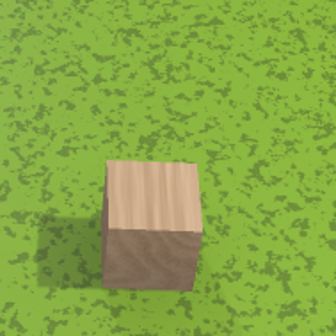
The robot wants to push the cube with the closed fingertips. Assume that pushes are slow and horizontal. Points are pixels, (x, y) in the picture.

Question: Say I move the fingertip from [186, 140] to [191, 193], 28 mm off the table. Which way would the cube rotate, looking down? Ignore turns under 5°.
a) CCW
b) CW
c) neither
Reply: b
